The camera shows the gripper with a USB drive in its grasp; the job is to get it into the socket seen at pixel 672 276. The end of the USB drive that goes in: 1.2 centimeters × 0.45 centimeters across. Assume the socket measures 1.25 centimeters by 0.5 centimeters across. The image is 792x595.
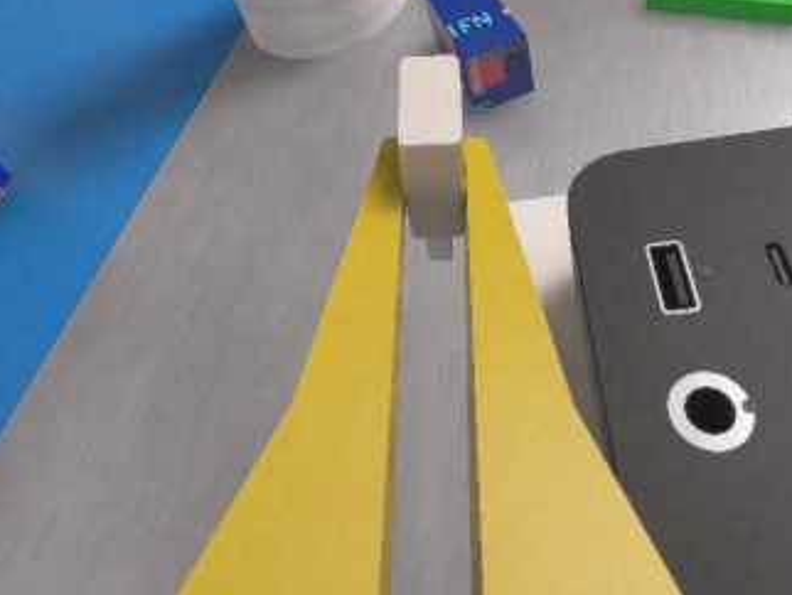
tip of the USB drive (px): [440, 231]
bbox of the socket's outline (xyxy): [648, 243, 698, 311]
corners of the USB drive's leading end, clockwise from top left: [427, 203], [451, 202], [453, 261], [427, 261]
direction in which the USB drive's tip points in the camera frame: [0.05, 0.57, 0.82]
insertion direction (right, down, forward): [0.21, 0.64, 0.74]
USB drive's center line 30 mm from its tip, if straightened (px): [400, 115]
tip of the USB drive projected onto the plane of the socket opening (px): [444, 243]
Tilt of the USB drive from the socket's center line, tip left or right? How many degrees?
left, 9°
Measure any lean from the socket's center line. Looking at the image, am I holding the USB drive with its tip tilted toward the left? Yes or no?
Yes
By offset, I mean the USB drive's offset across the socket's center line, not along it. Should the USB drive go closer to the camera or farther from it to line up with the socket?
Closer
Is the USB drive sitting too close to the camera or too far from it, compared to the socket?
Too far
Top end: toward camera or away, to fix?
away
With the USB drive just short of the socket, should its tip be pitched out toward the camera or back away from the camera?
Out toward the camera
